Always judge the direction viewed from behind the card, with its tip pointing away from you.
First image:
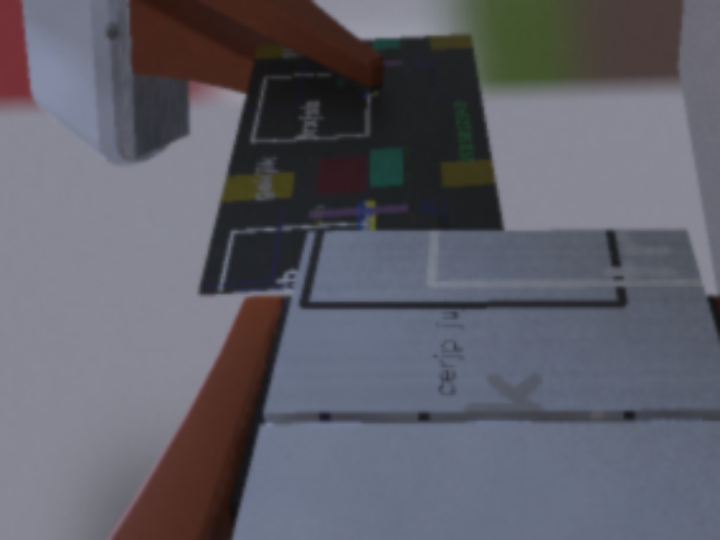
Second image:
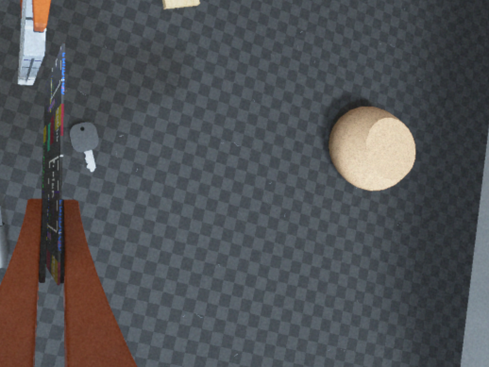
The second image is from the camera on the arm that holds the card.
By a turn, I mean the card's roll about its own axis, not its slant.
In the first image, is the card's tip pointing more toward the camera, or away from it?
toward

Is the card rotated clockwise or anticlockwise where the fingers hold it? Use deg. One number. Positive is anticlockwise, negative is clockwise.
-8

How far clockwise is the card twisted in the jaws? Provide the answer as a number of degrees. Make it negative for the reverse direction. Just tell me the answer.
8
